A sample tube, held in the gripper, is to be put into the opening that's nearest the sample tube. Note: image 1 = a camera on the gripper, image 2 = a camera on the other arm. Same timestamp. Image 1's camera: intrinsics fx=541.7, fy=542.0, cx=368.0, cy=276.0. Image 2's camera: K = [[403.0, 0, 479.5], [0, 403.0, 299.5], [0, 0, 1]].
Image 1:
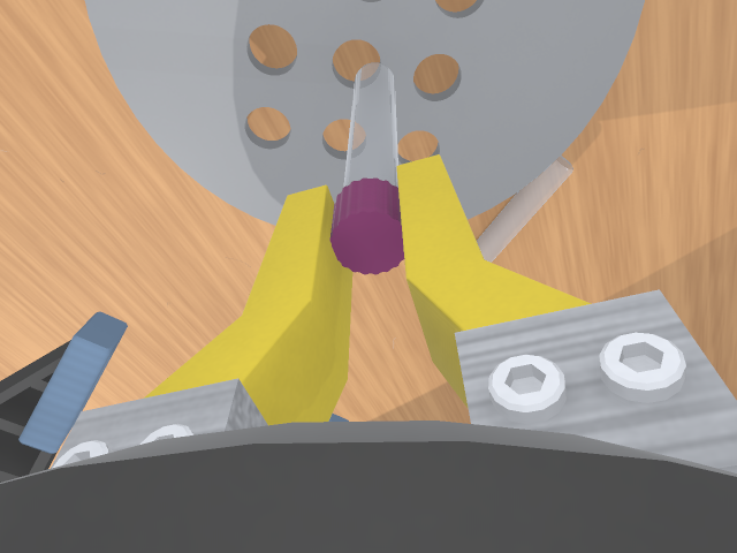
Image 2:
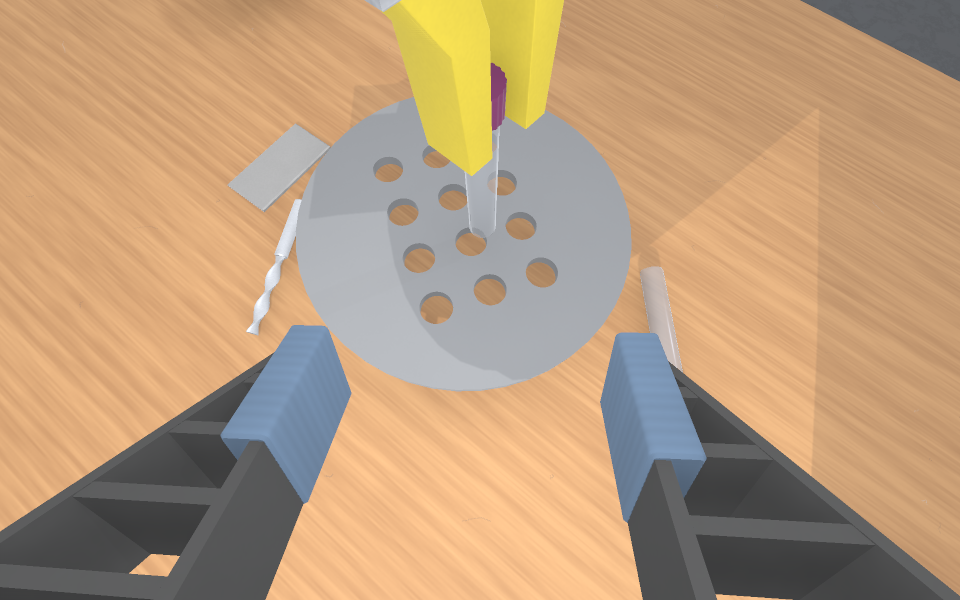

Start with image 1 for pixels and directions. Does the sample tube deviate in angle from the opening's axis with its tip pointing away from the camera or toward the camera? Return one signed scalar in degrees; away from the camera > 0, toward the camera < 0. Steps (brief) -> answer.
If it were straight, the sample tube would be seen about 23° from end-on
It's seen about 21° from end-on
Its tail end leans 23 - 21 = 2° toward the camera, so its tip points away from the camera
Answer: +2
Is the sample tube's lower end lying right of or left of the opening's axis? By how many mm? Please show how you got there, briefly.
Tip at (374, 81), opening at (356, 64)
Gap along the axis ≈ 8.3 mm
Pushed straight in, it lands at (373, 67)
Its miss has a component of 17.0 px right
Scale that way ≈ 4.06 px/mm
Offset = 17.0 / 4.06 = 4.2 mm
Answer: Right, 4.2 mm
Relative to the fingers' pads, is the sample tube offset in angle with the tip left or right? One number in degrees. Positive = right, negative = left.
+2
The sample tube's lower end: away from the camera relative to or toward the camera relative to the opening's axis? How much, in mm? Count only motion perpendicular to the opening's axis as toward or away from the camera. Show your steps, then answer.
Image 1: tip at (374, 81), opening at (356, 64)
Image 2: tip at (482, 227), opening at (471, 241)
Let g be the gap along the axis, d the offset away from image 1's camera, and s the offset to the right in image 1
s ≈ 4.2 mm
In image 1 it looks 3.7 mm out along the axis: 0.36 g + 0.93 d - 0.04 s = 3.7
In image 2 it looks 5.2 mm out along the axis: 0.45 g - 0.74 d + 0.5 s = 5.2
Solving: g = 8.4 mm, d = 0.9 mm
Answer: Away, 0.9 mm
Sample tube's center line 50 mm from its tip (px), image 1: (371, 196)
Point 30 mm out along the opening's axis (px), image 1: (357, 121)
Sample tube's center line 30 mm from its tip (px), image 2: (481, 176)
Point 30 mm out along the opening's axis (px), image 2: (472, 196)
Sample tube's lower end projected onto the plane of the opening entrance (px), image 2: (481, 238)
